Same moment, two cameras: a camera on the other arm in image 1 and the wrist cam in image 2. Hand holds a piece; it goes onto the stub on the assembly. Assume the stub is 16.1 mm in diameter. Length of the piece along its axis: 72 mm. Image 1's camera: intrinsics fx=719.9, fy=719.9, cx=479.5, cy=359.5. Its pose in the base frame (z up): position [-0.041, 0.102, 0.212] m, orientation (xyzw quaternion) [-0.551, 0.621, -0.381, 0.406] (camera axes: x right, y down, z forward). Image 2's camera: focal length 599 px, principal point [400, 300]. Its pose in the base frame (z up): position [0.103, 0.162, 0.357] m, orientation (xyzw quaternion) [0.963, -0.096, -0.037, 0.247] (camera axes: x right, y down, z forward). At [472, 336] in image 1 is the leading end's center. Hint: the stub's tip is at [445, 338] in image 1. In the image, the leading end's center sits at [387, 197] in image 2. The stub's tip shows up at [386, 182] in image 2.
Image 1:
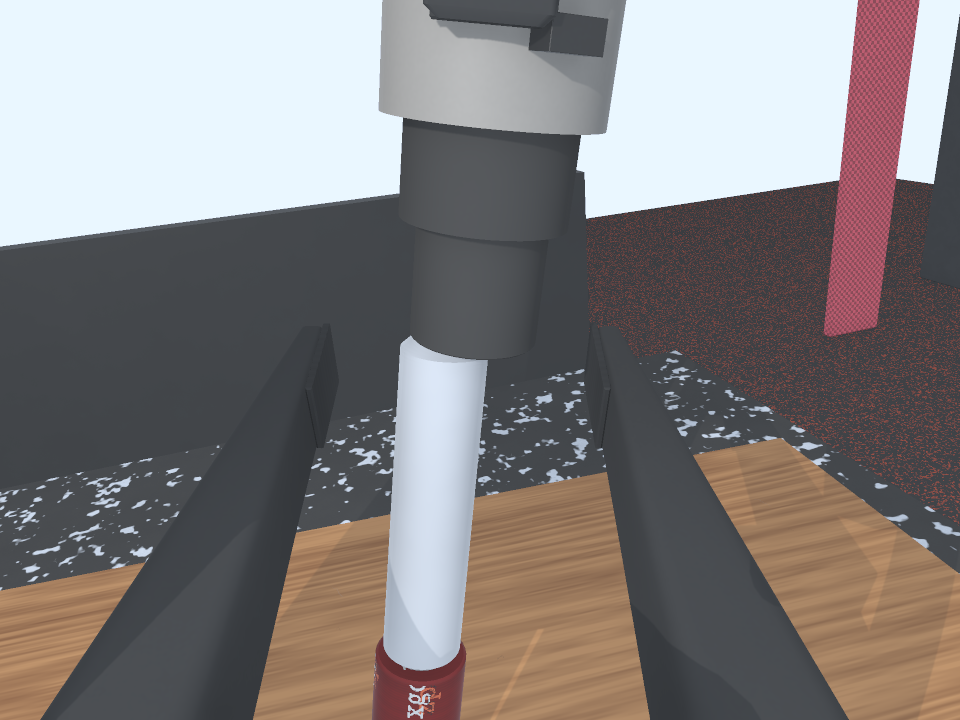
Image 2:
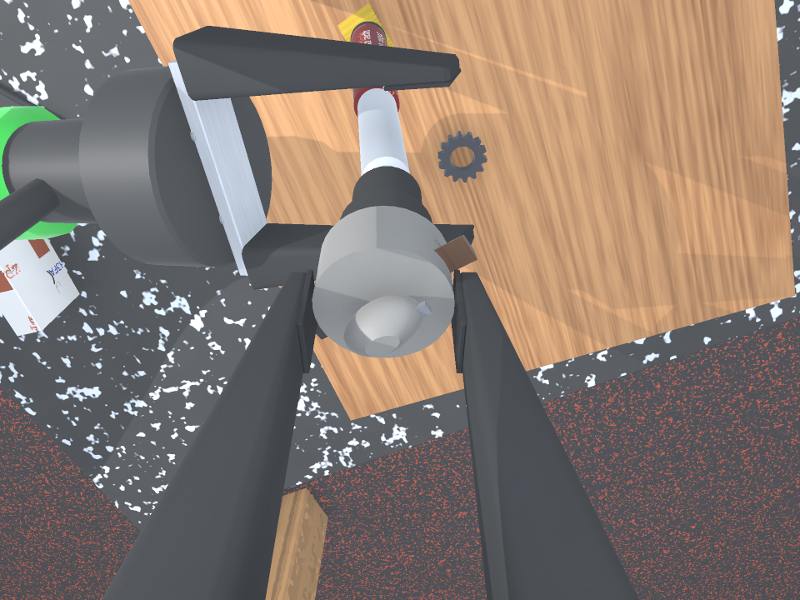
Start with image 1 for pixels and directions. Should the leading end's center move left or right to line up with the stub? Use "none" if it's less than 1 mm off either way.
Left

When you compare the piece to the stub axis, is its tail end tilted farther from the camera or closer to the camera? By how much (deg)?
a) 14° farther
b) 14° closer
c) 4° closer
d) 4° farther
c

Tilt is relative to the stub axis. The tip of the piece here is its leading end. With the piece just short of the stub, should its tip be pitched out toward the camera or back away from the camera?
Out toward the camera
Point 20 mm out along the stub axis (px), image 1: [454, 227]
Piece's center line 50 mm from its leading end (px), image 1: [500, 32]
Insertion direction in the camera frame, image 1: [-0.09, 0.95, 0.31]
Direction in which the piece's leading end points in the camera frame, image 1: [-0.09, 0.92, 0.38]
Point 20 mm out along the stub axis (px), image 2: [390, 213]
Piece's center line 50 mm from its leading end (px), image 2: [384, 290]
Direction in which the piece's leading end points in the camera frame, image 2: [0.00, -0.63, 0.78]
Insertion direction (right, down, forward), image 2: [-0.08, -0.62, 0.78]
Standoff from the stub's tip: 1 mm
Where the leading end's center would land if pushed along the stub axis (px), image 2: [387, 195]
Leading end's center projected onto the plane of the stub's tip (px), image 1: [472, 341]
